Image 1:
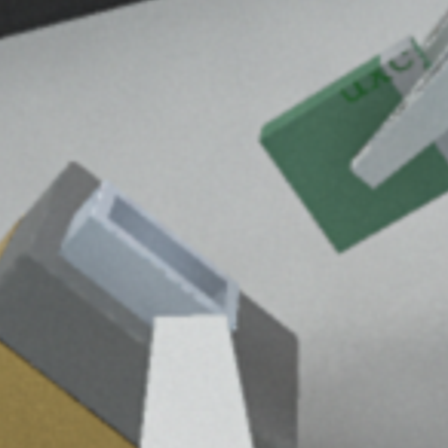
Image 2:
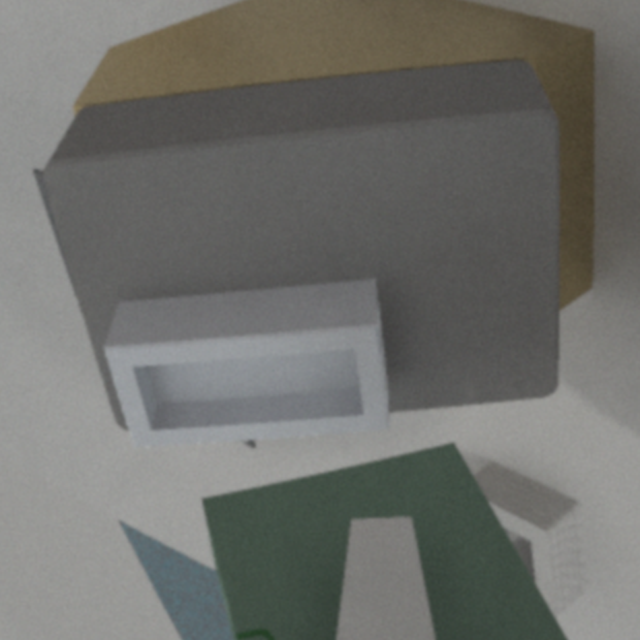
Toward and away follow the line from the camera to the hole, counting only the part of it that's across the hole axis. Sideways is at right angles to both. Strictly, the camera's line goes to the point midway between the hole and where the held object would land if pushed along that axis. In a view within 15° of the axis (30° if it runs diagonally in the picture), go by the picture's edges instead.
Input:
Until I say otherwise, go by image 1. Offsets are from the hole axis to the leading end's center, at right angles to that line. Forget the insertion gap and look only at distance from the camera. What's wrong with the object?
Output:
Too far from the camera.
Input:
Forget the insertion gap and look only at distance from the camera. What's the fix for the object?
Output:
Move it toward the camera.
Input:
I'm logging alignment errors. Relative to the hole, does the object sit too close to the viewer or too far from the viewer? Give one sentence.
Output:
It sits too far from the viewer.
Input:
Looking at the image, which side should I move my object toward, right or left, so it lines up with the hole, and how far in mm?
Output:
Left, 11 mm
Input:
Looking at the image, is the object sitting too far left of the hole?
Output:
No
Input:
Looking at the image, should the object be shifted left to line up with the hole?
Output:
Yes
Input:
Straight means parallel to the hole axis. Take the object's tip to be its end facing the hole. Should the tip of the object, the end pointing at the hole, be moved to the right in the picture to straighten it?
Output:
Yes
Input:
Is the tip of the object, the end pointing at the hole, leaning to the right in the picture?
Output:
No
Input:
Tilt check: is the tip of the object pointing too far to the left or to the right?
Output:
left
